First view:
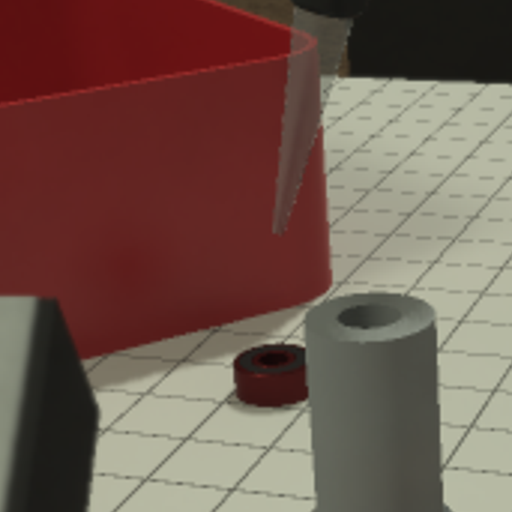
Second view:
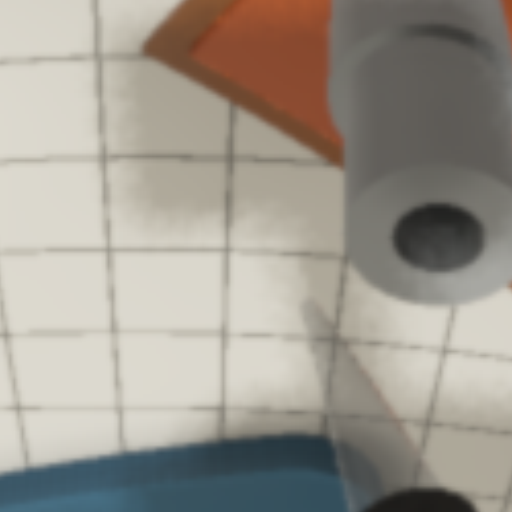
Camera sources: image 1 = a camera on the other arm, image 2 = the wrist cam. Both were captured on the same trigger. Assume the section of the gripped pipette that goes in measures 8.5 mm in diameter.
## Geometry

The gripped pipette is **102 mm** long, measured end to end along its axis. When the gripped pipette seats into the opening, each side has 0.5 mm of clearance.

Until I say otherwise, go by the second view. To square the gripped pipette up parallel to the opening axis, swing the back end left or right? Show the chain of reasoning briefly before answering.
Leading end at (308, 304)
20 mm back along its center line: (363, 424)
If it were straight, that would be at (302, 434)
The difference has a component of 60.7 px right
At about 11.71 px/mm, that's 60.7 / 11.71 = 5.2 mm
Its back end leans asin(5.2 / 20) = 15° that way, so its leading end points left
=> left
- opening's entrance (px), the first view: (369, 316)
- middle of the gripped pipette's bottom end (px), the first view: (278, 232)
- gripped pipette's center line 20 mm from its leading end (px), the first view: (305, 102)
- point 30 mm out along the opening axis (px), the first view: (358, 118)
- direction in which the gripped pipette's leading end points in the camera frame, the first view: [-0.23, 0.90, 0.37]
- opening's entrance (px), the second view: (439, 238)
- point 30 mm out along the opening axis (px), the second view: (452, 415)
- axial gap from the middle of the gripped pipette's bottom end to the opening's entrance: 12.7 mm
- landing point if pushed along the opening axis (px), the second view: (311, 238)
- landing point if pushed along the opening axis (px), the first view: (284, 313)
